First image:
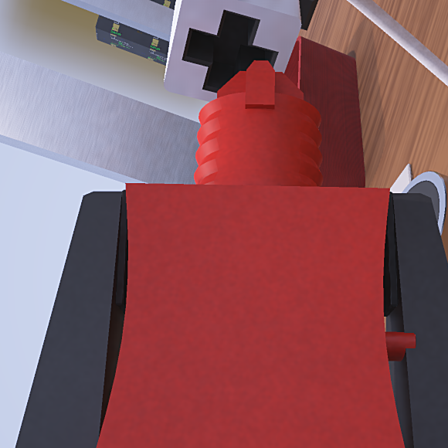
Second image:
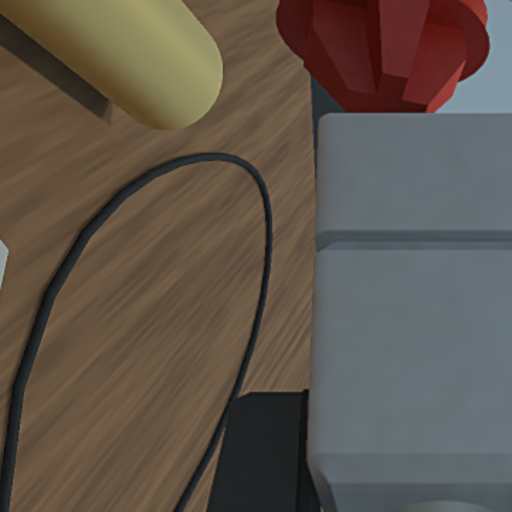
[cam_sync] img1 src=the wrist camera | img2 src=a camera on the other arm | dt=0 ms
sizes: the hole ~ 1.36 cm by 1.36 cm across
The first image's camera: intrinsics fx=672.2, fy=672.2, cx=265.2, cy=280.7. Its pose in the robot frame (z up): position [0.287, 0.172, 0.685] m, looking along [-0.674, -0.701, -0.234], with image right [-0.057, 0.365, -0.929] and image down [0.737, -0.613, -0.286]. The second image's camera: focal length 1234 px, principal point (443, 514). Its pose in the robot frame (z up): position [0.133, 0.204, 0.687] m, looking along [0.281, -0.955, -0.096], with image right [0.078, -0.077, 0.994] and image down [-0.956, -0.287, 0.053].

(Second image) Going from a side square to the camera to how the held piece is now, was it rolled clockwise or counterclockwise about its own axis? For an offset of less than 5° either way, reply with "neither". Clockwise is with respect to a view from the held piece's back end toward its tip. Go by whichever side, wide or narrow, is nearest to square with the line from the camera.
counterclockwise
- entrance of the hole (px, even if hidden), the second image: (443, 182)
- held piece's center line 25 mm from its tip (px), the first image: (257, 208)
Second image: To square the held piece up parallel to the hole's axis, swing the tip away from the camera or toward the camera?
away
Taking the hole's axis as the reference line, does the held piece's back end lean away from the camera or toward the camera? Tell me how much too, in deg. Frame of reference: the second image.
12.8° away
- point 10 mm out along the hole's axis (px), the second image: (443, 77)
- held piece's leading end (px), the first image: (260, 76)
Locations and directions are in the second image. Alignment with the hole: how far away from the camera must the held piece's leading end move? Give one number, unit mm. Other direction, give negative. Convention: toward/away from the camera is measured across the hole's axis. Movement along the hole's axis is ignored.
1.3
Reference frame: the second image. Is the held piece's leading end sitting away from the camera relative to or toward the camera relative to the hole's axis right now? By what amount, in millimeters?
1.3 mm toward
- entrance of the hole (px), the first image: (230, 56)
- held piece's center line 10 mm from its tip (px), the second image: (384, 24)
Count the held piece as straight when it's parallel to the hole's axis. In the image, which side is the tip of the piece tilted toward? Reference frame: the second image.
Right
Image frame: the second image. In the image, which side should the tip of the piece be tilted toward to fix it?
Left
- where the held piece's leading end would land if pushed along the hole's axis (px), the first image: (260, 55)
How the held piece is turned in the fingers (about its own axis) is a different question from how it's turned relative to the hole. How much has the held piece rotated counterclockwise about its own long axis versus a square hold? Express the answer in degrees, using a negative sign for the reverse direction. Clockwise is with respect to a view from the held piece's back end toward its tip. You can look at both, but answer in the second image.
0.0
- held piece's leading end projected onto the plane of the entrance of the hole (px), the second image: (384, 172)
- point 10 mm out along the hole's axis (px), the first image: (228, 91)
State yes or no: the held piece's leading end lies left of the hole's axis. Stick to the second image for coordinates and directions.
yes
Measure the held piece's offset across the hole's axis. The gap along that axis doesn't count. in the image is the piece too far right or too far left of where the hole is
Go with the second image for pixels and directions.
too far left
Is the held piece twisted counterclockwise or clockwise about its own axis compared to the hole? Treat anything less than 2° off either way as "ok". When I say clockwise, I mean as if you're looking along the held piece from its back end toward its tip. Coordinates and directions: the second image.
counterclockwise
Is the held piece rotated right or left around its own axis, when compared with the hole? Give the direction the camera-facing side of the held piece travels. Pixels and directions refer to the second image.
right
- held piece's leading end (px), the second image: (385, 107)
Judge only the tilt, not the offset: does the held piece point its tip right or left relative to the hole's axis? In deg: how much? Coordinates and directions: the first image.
1.4° right
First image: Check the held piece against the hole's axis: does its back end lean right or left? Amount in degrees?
1.4° left
